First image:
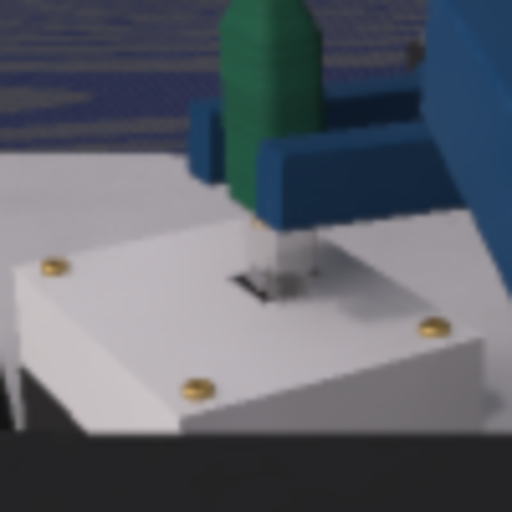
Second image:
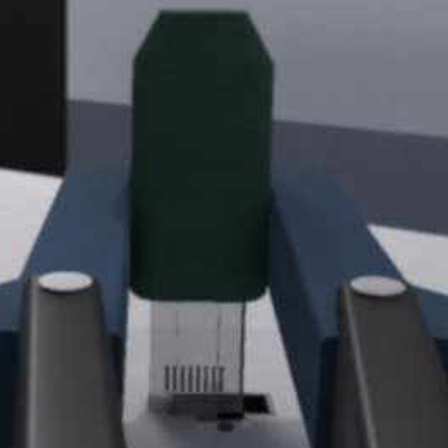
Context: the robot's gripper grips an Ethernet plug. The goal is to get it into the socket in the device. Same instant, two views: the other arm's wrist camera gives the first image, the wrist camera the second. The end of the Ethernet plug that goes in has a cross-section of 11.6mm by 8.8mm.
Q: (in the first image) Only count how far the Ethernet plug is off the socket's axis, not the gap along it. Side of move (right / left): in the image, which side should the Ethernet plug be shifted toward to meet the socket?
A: Left
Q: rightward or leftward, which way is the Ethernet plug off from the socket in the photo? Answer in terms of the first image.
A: rightward
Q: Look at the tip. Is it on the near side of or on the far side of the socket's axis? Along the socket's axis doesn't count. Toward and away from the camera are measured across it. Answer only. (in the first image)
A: near side
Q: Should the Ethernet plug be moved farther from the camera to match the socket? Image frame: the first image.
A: Yes
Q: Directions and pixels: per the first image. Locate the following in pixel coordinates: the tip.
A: (280, 289)
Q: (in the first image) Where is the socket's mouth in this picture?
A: (267, 285)
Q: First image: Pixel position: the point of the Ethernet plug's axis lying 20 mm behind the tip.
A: (275, 172)
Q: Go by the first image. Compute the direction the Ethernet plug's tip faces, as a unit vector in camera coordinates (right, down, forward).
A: [0.07, 0.96, 0.25]
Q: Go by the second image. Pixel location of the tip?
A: (194, 404)
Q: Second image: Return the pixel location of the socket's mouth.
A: (220, 403)
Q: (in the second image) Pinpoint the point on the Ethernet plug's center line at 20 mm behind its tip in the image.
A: (198, 250)
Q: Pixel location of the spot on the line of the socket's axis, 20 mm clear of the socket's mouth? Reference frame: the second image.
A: (224, 250)
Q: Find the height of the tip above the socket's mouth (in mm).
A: 0
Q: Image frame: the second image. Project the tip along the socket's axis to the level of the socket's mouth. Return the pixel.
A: (194, 405)
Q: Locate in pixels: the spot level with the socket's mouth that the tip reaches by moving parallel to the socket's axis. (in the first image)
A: (280, 290)
